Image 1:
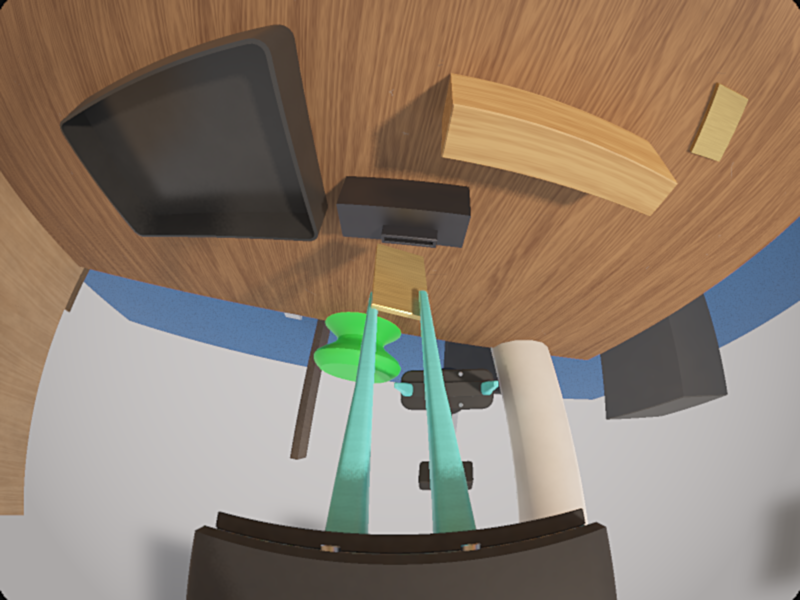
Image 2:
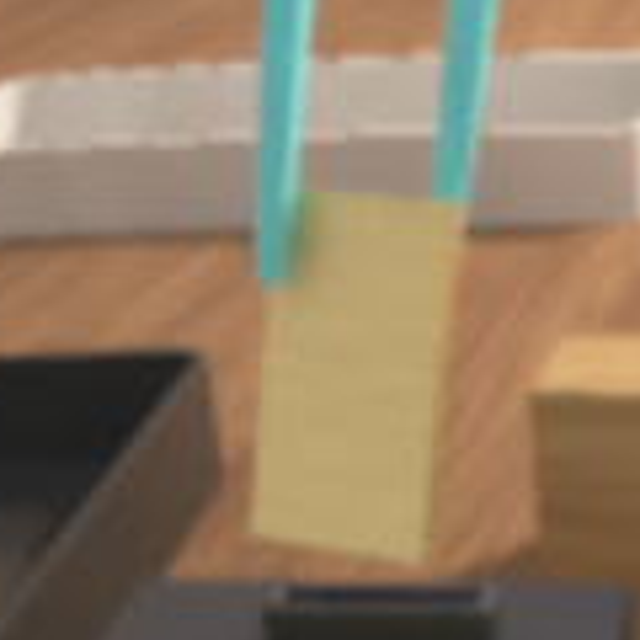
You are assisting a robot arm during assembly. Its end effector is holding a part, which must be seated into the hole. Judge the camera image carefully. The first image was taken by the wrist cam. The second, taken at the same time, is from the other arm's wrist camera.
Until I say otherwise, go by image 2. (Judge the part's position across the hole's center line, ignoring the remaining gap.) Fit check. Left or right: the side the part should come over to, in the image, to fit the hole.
Right
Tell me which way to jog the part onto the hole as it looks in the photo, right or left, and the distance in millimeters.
Right, 4.5 millimeters
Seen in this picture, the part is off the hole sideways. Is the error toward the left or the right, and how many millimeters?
Toward the left, 4.5 mm
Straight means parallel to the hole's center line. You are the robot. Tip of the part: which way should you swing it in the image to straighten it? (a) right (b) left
a
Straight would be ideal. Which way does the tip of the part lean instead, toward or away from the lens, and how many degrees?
Toward the lens, 16°
